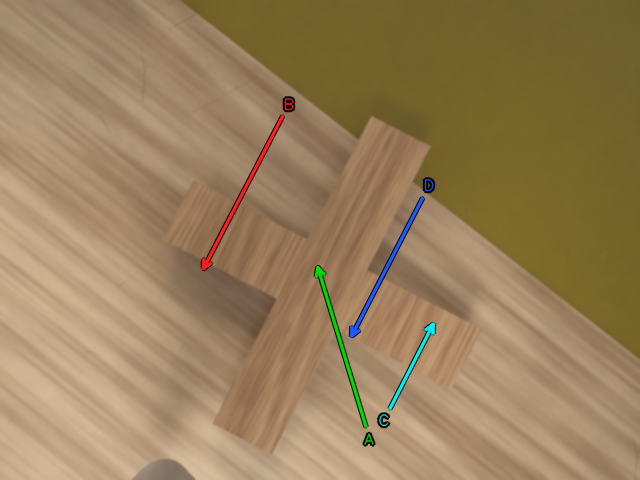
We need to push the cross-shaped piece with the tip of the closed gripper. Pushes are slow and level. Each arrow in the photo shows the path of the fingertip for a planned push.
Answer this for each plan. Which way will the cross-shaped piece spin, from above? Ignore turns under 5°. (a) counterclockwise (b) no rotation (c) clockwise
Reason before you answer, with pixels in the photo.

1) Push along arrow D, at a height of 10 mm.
Center of mass: [321, 282]
Path: [422, 198] to [351, 335]
Looking along the push, its line passes 24 mm left of the center of mass.
Pushing on the left turns it clockwise.
Answer: c
